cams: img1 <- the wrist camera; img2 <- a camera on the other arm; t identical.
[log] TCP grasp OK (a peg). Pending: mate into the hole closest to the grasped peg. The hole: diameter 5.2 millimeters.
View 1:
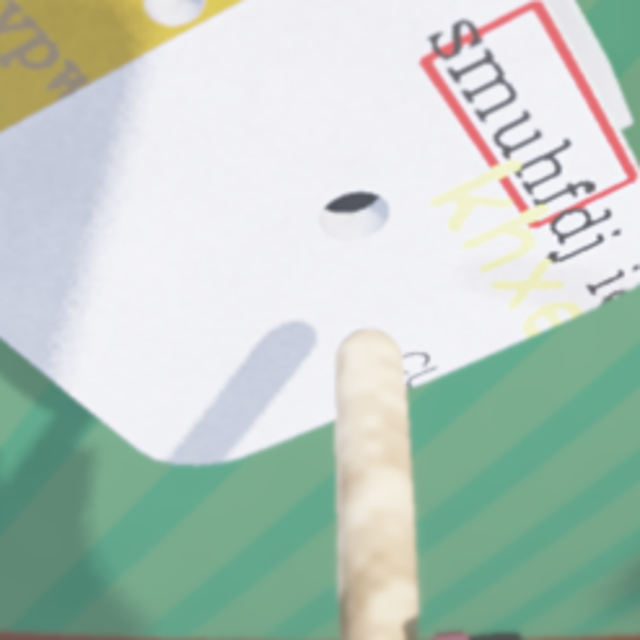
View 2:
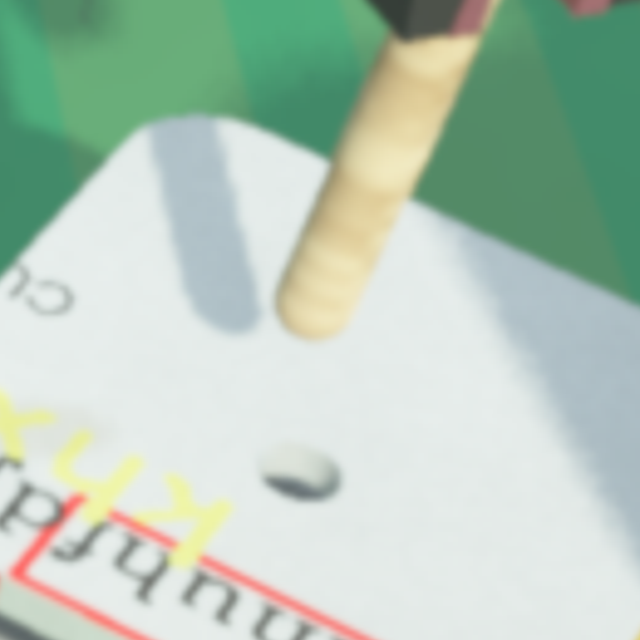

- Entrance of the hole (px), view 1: [354, 216]
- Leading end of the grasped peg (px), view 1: [366, 335]
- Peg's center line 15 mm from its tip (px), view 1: [375, 523]
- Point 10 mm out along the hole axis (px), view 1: [377, 327]
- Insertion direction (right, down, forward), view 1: [0.01, -0.69, 0.72]
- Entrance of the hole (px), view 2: [299, 472]
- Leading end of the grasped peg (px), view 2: [300, 331]
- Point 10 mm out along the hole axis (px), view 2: [342, 343]
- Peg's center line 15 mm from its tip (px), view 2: [392, 126]
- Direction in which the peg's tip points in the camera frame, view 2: [-0.24, 0.75, 0.62]
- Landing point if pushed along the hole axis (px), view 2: [267, 433]
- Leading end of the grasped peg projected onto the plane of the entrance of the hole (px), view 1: [349, 248]

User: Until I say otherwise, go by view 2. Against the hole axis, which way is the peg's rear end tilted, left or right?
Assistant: Right

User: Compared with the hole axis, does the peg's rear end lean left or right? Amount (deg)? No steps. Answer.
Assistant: 5° right

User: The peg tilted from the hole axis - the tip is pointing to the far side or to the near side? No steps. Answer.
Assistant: Near side

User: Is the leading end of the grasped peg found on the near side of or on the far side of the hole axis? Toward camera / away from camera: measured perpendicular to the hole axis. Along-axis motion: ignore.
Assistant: Far side

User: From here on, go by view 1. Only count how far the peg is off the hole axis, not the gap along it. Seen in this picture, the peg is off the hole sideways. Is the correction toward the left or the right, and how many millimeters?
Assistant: Toward the right, 0.8 mm

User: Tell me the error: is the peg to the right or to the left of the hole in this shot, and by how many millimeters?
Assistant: To the left, 0.8 millimeters
